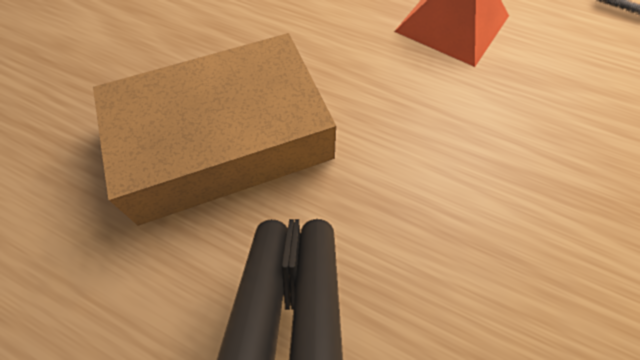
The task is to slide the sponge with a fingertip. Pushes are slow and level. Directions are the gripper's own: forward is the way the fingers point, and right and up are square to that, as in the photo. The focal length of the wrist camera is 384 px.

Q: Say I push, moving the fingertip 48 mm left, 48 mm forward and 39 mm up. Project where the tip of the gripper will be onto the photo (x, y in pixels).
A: (190, 108)

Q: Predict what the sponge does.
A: It slides, and turns clockwise by about 20° (seen from above).
